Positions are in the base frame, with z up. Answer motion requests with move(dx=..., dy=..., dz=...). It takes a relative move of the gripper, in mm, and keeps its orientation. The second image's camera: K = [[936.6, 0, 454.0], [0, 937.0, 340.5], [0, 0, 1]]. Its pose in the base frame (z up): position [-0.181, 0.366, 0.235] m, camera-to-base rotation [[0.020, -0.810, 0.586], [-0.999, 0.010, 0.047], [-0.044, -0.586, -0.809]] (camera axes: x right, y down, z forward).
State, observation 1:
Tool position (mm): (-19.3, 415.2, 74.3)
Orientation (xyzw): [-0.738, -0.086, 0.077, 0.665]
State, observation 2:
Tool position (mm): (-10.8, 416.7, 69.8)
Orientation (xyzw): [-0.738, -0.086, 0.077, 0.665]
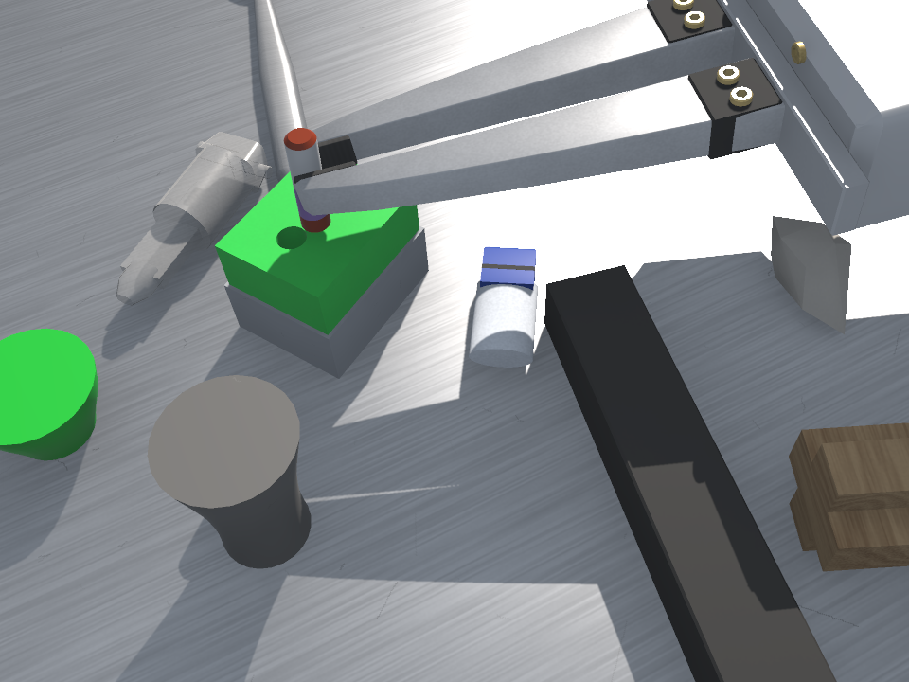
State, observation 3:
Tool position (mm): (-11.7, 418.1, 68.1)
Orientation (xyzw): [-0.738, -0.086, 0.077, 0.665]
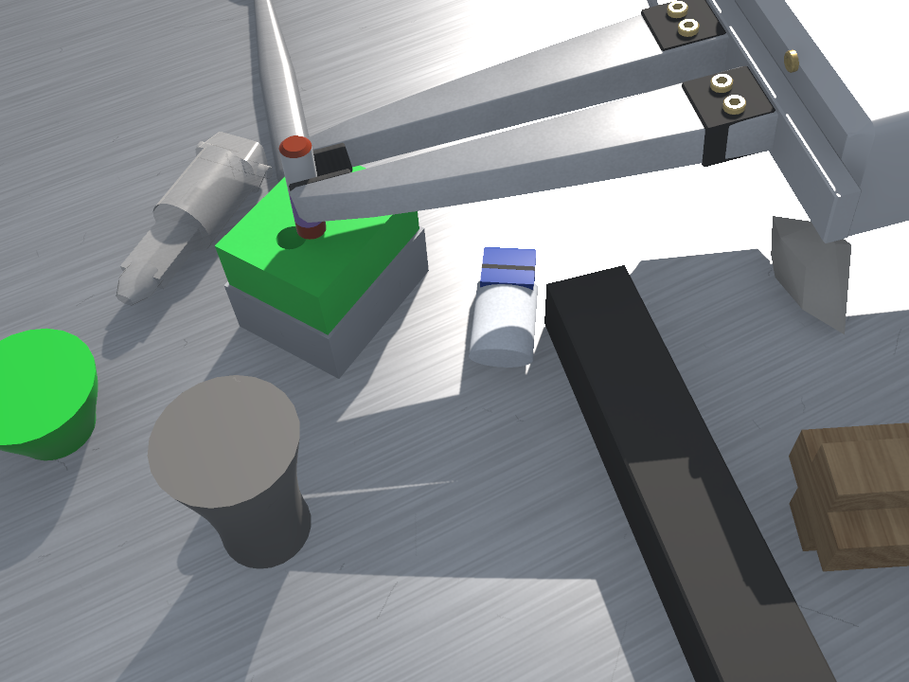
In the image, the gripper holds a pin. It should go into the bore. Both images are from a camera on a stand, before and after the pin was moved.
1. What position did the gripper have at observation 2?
(-10.8, 416.7, 69.8)
